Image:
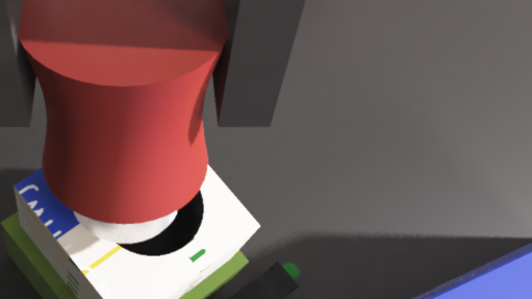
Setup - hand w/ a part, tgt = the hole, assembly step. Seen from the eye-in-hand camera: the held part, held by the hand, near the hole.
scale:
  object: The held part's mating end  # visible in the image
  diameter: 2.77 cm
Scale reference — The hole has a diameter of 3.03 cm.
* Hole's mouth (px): (150, 204)
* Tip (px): (125, 202)
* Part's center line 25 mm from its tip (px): (124, 128)
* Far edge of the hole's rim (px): (165, 157)
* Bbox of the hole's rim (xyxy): [95, 154, 204, 256]
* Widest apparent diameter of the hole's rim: 110 px
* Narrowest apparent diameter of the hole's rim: 100 px
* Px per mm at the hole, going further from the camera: 3.3
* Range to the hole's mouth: 15.7 cm
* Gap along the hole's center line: 0.0067 m
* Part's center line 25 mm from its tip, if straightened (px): (138, 153)
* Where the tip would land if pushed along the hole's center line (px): (122, 212)
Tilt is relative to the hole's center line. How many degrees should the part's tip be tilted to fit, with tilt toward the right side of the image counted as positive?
-11.0°
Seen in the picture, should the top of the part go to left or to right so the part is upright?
right
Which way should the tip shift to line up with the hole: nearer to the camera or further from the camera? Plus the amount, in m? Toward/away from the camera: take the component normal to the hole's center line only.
Further, 0.0050 m
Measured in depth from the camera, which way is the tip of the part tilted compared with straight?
Toward the camera
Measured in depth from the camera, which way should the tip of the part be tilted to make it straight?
Away from the camera
